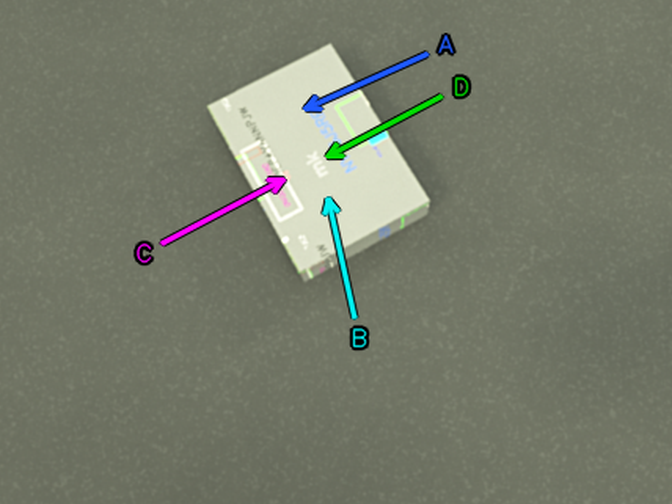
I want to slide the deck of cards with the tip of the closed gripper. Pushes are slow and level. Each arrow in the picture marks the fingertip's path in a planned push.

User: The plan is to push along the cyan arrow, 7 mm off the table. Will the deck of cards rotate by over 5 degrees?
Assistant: No
